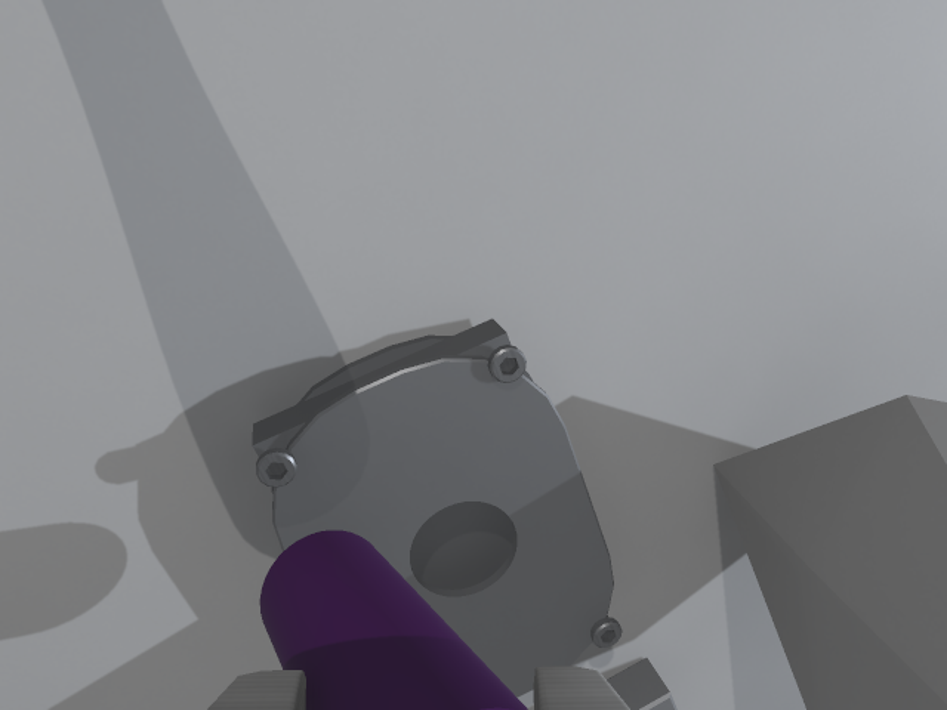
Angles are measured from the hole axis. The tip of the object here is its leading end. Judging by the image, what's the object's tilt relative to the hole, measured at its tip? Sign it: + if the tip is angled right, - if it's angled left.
-13°

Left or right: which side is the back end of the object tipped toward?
Right

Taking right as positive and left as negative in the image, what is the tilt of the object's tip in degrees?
-13°

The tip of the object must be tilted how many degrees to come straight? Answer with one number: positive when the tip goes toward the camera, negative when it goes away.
+11°

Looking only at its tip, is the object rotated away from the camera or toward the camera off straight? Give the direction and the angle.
Away from the camera, 11°

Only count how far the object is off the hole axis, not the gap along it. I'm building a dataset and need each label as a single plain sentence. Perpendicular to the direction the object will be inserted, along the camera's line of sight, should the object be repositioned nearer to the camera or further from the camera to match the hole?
It should be repositioned further from the camera.

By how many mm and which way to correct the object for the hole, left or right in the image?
21.1 mm right
